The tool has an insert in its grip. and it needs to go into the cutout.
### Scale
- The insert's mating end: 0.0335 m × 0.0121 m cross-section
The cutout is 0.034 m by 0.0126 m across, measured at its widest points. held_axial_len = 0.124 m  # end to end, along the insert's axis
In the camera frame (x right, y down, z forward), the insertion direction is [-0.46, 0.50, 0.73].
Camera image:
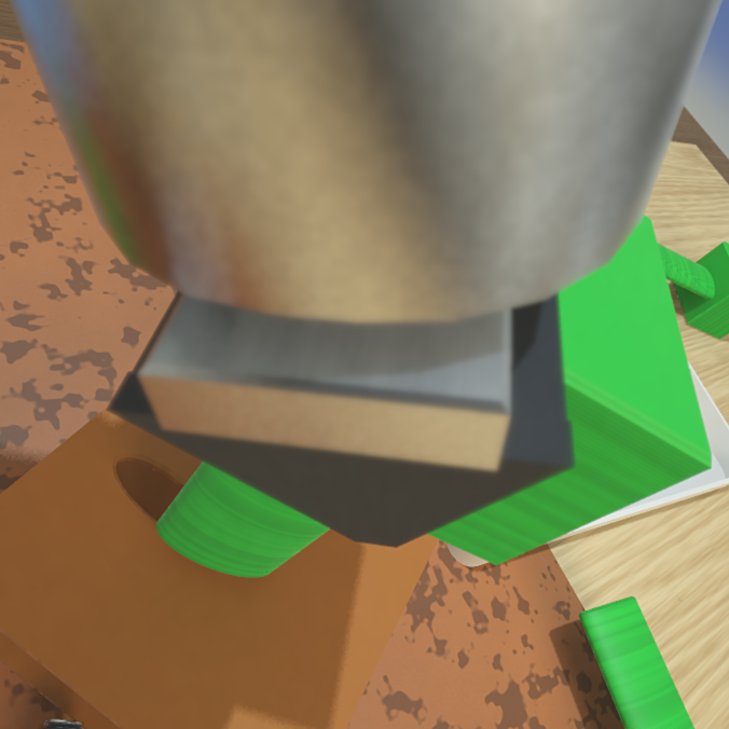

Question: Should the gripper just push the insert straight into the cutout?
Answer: No. Swing the insert's rear end 2.4 deg to the left, pivoting on its leading end. Roll it 18.9 deg clockwise, as seen from its rear end. Shift the insert 14 mm to the left and 12 mm toward the top of the picture. Then guide it straight in.
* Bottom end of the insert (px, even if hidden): (215, 547)
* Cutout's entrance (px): (167, 498)
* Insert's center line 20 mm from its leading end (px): (242, 521)
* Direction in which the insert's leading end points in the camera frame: [-0.50, 0.51, 0.70]
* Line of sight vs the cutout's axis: 23.6 deg
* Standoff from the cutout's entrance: 3 mm
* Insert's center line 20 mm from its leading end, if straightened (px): (238, 523)
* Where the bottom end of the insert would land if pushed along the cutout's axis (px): (212, 551)
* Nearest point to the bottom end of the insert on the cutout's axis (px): (170, 494)
